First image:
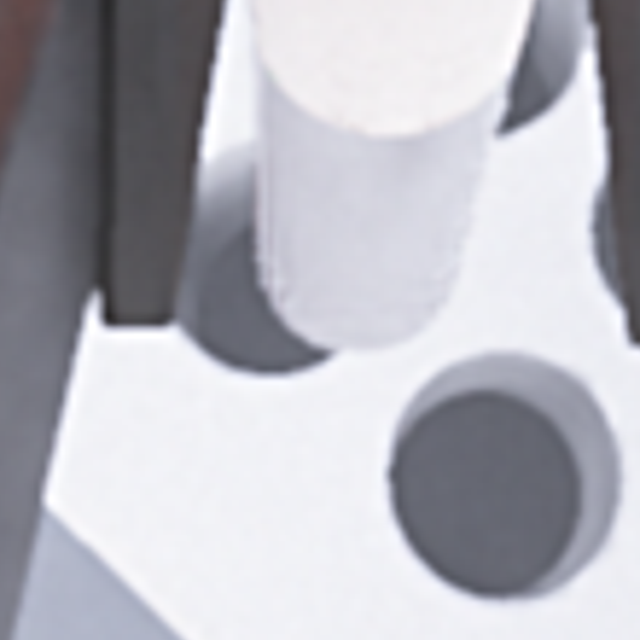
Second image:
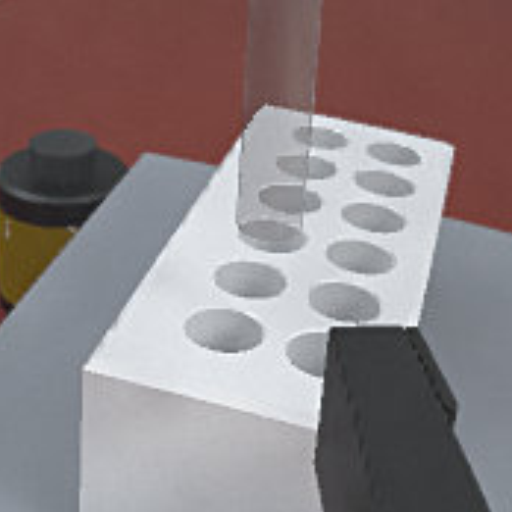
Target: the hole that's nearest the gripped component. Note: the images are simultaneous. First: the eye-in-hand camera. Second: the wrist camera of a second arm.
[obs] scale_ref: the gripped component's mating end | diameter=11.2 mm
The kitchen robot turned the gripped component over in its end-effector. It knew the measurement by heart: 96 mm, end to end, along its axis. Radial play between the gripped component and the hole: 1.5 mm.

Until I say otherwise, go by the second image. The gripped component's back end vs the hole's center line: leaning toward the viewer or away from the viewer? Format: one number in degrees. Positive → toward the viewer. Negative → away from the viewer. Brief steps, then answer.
Lower end at x=268, y=230
30 mm back along its center line: x=281, y=56
If it were straight, that would be at x=287, y=62
The difference has a component of 7.0 px away from the viewer
At about 2.05 px/mm, that's 7.0 / 2.05 = 3.4 mm
Its back end leans asin(3.4 / 30) = 7° that way, so its lower end points toward the viewer
Final answer: -7

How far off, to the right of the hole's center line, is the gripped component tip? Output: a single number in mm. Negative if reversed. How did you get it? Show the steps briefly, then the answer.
Lower end at x=268, y=230, hole at x=224, y=327
Gap along the axis ≈ 19.8 mm
Pushed straight in, it lands at x=255, y=327
Its miss has a component of 31.4 px to the right
Scale that way ≈ 5.61 px/mm
Offset = 31.4 / 5.61 = 5.6 mm
Final answer: 5.6

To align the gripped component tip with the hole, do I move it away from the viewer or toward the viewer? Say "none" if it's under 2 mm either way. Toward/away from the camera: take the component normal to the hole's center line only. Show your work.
Lower end at x=268, y=230, hole at x=224, y=327
Gap along the axis ≈ 19.8 mm
Pushed straight in, it lands at x=255, y=327
Its miss has a component of 4.3 px away from the viewer
Scale that way ≈ 3.12 px/mm
Offset = 4.3 / 3.12 = 1.4 mm
Final answer: none

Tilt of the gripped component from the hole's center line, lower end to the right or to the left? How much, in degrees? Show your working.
Lower end at x=268, y=230
30 mm back along its center line: x=281, y=56
If it were straight, that would be at x=287, y=62
The difference has a component of 5.9 px to the left
At about 6.43 px/mm, that's 5.9 / 6.43 = 0.9 mm
Its back end leans asin(0.9 / 30) = 2° that way, so its lower end points to the right
Final answer: right, 2°

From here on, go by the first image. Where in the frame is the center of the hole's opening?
x=272, y=254

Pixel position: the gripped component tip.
x=359, y=250

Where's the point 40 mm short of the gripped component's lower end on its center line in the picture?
x=381, y=46

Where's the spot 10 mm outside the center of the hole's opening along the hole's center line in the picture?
x=266, y=237

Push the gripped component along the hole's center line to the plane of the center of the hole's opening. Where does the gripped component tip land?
x=363, y=284

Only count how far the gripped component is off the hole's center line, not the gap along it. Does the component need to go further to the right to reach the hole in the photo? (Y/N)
N

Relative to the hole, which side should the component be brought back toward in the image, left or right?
Left
